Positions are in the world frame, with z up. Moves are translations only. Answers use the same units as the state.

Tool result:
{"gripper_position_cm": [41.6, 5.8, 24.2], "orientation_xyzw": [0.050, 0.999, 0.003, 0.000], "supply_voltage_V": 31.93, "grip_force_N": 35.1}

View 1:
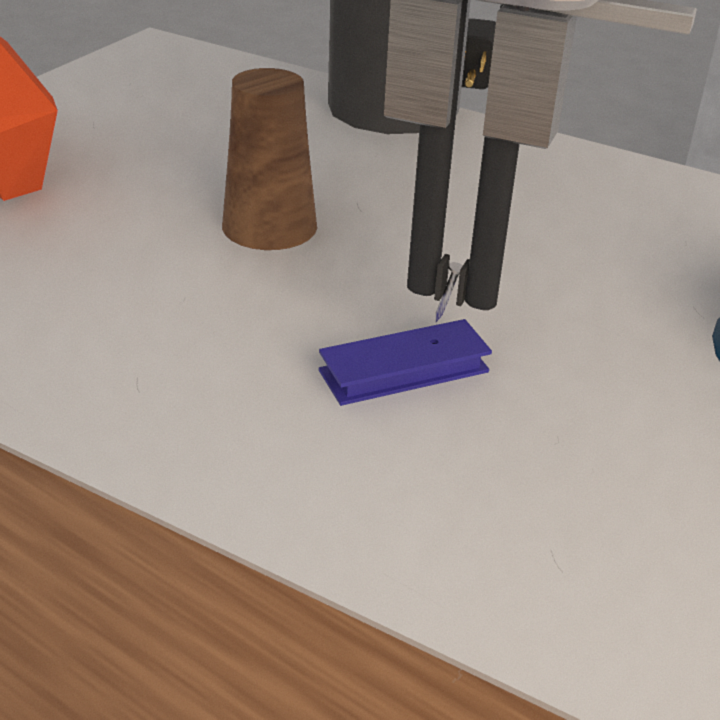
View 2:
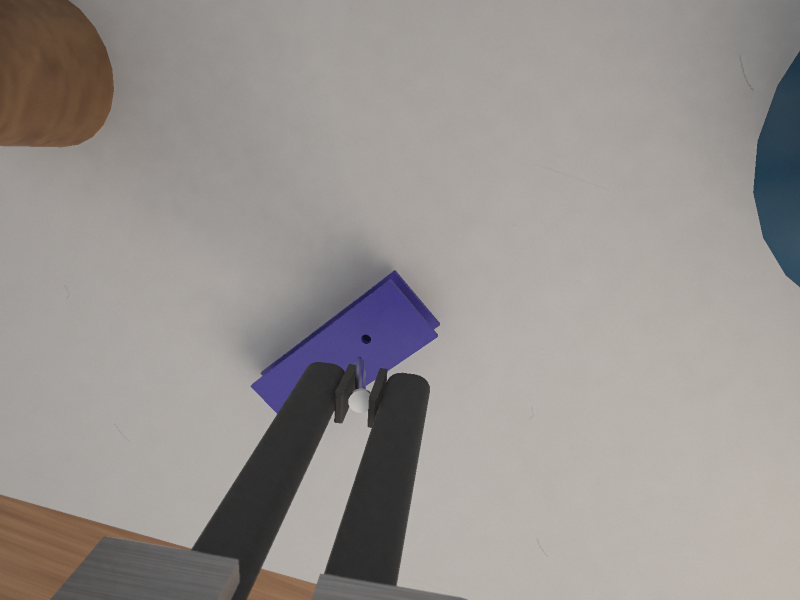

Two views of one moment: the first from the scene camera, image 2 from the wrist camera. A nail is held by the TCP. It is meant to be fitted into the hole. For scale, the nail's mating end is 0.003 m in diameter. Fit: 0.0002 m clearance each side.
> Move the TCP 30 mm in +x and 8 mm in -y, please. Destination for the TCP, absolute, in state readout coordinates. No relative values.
[44.6, 5.0, 24.2]
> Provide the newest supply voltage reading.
31.93 V
